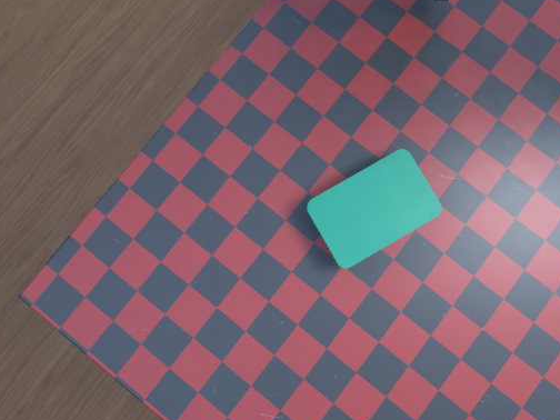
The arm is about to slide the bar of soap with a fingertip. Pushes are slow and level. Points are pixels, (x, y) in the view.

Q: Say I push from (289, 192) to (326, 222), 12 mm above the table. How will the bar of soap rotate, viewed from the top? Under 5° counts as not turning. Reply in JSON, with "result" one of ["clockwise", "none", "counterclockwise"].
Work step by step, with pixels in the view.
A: In the view, it goes mostly right.
The center of mass is at (372, 208).
The push's line passes below the center of mass.
Pushing right, below the center of mass, turns it counterclockwise.
Answer: {"result": "counterclockwise"}
